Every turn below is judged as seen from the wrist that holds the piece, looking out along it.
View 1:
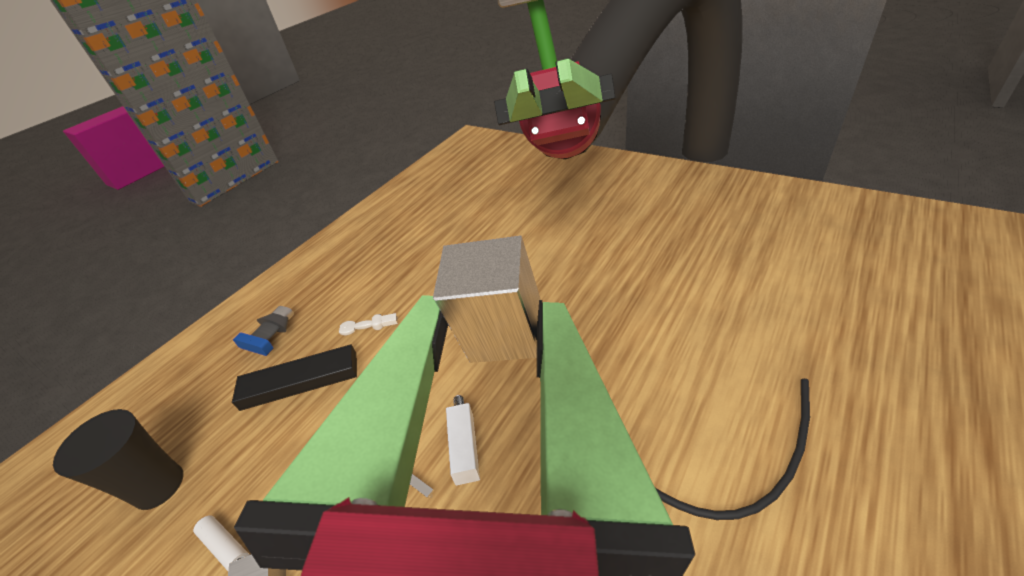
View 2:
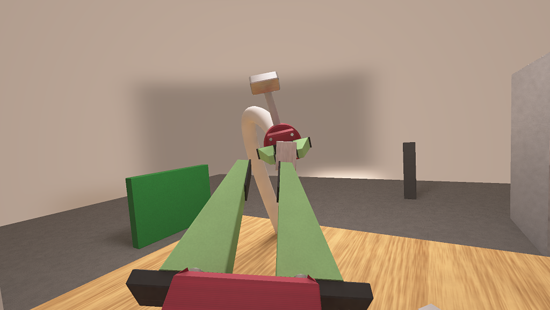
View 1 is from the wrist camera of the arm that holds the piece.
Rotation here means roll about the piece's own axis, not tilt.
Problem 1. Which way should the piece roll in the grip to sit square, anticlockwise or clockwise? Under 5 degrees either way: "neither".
clockwise

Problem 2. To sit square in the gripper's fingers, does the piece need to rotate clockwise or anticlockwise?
clockwise
